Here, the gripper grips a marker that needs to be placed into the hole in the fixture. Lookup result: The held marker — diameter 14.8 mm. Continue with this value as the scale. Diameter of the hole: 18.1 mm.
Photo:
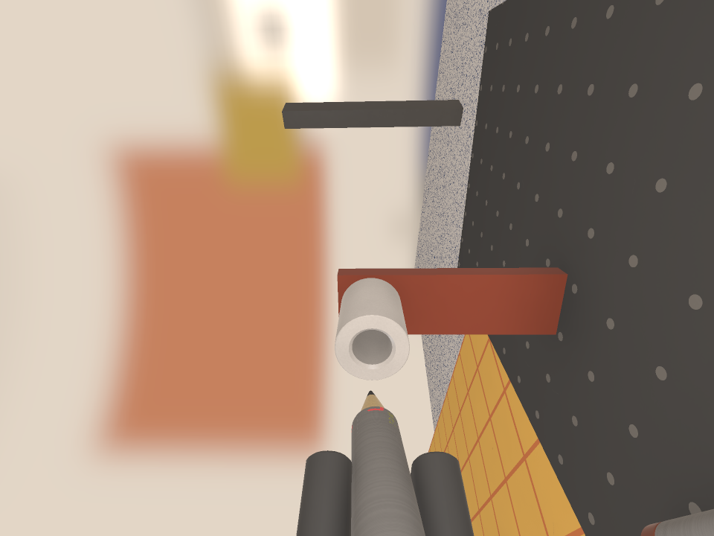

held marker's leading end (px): (370, 392)
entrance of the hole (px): (372, 349)
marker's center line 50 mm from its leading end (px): (380, 478)
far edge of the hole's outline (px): (372, 366)
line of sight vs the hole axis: 32 deg
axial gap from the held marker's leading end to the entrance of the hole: 23 mm
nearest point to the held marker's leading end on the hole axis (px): (372, 382)

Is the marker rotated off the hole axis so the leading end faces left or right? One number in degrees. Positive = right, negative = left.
-3

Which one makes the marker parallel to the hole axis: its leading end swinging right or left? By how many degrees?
right, 3 deg

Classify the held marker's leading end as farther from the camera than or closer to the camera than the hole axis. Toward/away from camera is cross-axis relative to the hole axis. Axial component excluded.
farther

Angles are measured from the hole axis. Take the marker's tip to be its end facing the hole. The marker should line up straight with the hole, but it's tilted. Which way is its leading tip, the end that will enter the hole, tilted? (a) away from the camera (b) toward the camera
a
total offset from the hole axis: 5 mm
